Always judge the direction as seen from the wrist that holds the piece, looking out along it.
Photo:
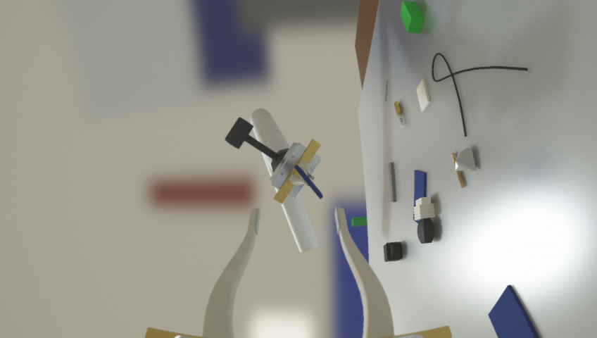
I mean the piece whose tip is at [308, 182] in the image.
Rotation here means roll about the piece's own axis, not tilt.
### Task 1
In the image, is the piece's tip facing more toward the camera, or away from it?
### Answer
Toward
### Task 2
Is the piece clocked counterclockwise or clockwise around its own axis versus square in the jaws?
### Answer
Counterclockwise
